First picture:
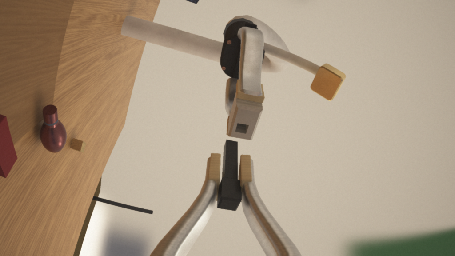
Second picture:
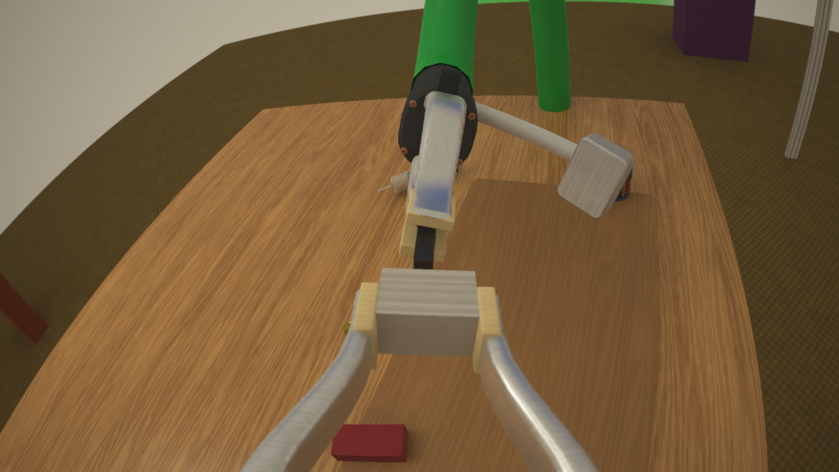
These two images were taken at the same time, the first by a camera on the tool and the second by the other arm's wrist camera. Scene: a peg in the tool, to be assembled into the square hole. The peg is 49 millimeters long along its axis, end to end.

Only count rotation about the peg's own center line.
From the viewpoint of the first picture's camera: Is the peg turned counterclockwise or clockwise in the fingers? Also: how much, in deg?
clockwise, 12°

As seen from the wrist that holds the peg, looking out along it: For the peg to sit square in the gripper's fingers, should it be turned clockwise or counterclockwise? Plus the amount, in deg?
counterclockwise, 12°
